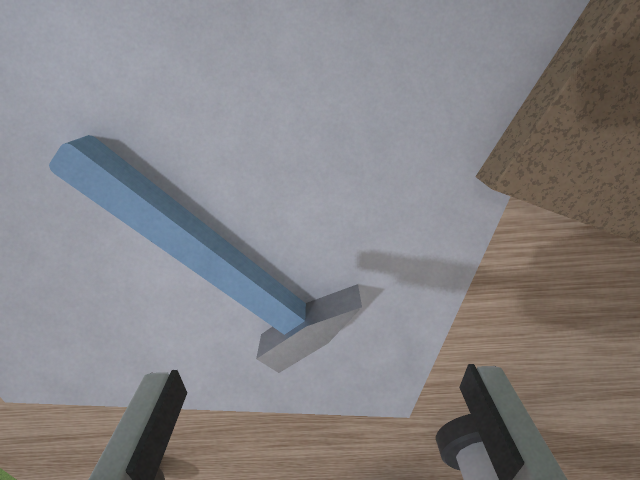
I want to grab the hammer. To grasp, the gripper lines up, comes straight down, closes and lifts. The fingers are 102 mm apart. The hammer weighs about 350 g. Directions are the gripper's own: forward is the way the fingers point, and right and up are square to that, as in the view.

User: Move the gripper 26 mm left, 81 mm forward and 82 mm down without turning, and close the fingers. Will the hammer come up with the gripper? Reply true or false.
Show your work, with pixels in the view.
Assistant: Open fingertips: [217, 346] and [355, 344]
Their height above the table: 21 mm
Way in: clear.
The fingers overlap it by 3 mm from their tips.
Width at the pads: 50 mm
Once gripped, the pads press on it head-on.
Weight: about 350 g
Center of mass: [293, 324], 12 mm horizontally from the middle of where it's gripped
The pads can hold that.
Answer: true

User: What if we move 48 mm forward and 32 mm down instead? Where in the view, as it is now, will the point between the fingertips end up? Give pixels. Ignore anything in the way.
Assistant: [322, 333]

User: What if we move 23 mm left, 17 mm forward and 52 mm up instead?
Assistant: [248, 233]
